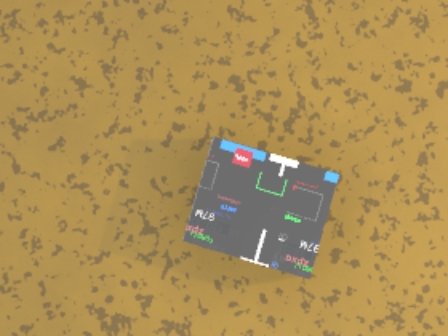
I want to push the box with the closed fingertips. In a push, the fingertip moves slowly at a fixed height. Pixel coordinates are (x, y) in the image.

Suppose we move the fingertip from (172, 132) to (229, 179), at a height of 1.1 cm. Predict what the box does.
It slides along with almost no turn.
